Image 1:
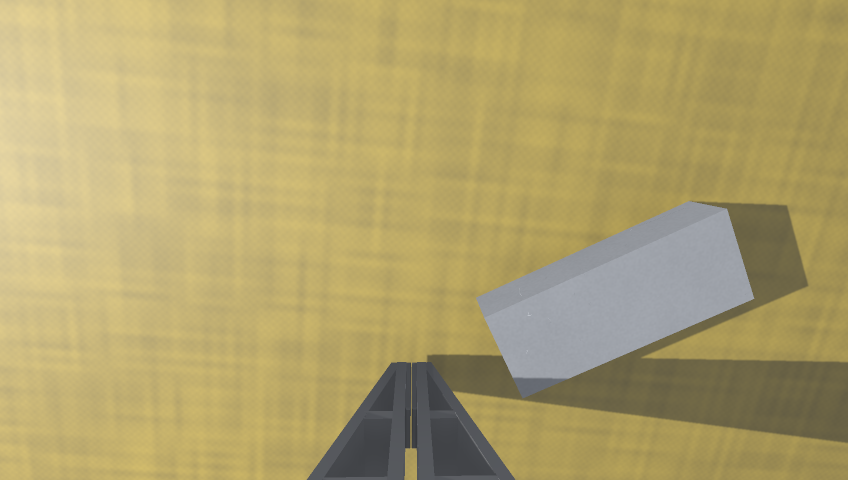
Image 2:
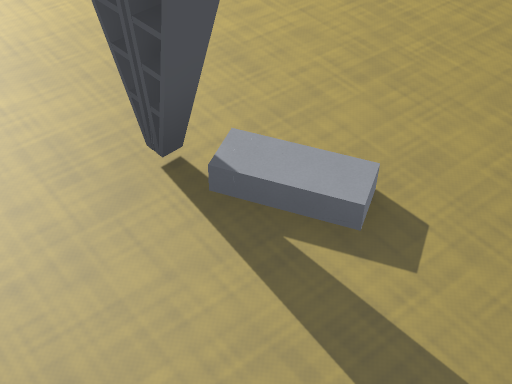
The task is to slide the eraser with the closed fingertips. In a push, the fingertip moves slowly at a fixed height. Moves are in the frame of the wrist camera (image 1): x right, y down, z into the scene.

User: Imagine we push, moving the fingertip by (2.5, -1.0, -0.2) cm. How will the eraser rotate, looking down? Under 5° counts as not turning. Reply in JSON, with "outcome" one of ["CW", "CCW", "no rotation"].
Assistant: {"outcome": "no rotation"}

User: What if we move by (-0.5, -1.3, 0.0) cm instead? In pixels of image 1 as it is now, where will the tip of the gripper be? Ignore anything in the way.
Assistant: (391, 330)
